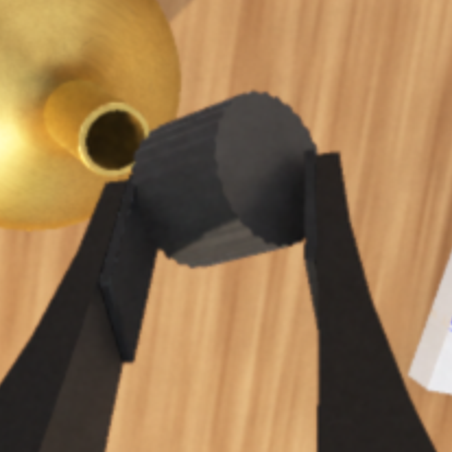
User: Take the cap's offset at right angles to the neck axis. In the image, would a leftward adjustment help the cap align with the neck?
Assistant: No
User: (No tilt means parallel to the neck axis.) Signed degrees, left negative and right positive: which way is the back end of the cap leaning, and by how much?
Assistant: +24°
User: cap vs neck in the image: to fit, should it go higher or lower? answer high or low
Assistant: low
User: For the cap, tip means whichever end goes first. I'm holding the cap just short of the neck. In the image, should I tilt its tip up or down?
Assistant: Up
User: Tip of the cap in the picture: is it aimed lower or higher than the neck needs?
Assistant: lower
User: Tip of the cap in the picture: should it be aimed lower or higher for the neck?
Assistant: higher
